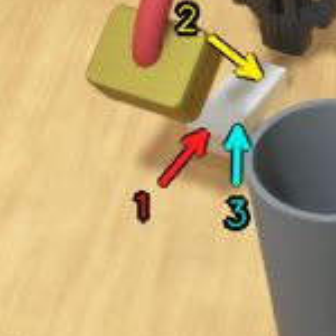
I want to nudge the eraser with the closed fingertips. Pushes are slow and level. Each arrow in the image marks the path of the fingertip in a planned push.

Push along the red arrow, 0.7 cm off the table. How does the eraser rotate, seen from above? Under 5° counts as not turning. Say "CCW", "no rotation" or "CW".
no rotation
